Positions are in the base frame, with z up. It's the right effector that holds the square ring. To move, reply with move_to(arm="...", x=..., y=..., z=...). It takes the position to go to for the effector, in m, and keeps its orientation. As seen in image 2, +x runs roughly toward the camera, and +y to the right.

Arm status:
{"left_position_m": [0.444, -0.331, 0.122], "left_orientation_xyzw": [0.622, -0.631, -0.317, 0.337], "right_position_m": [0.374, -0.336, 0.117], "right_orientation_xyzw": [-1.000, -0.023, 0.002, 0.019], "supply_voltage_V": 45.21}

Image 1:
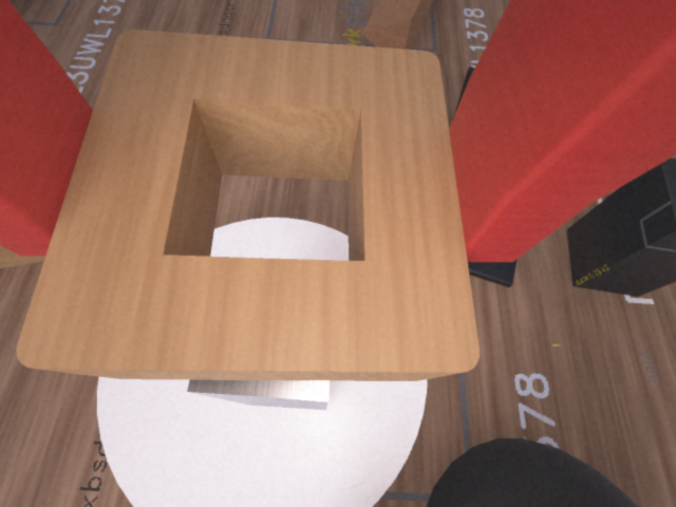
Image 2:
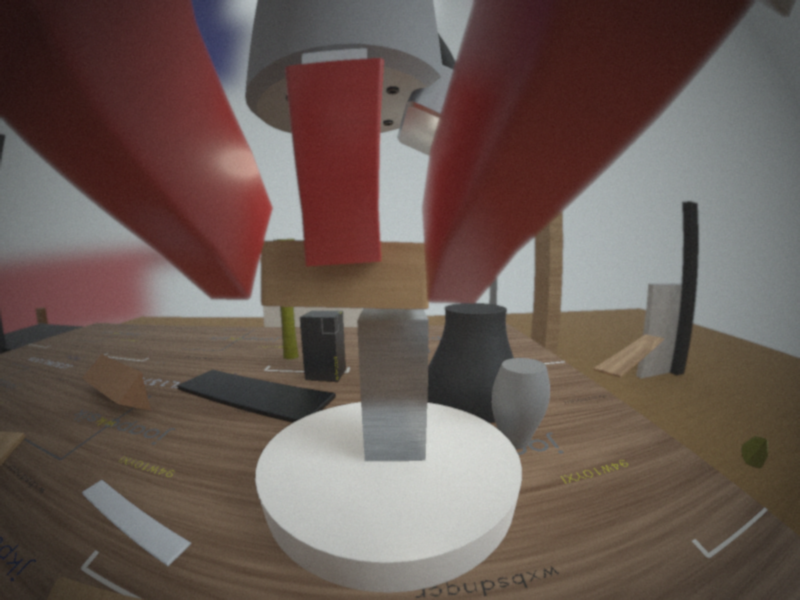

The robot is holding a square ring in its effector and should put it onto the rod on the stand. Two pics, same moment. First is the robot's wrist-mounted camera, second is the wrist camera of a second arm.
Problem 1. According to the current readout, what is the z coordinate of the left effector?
0.122
